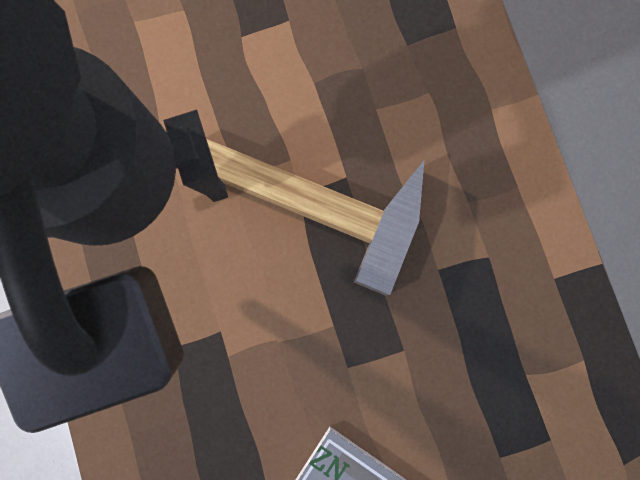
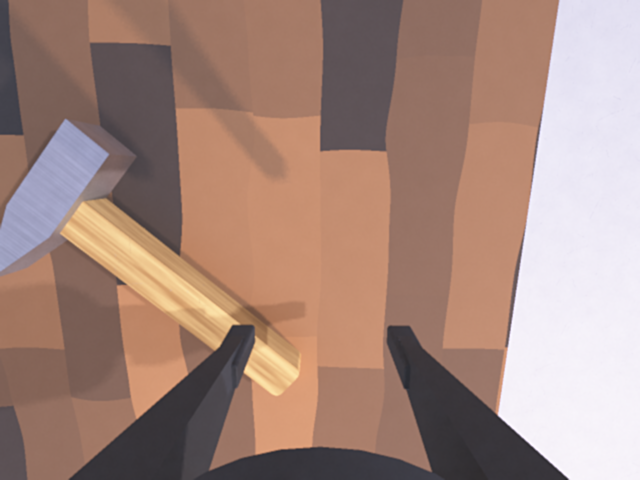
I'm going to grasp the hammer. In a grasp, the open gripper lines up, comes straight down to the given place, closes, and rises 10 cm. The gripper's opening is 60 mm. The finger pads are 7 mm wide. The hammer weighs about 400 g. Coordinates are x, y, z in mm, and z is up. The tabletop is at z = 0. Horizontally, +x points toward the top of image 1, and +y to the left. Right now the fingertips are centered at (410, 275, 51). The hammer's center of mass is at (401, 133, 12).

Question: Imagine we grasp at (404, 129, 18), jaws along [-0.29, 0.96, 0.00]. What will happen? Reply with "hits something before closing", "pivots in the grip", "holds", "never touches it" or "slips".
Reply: holds
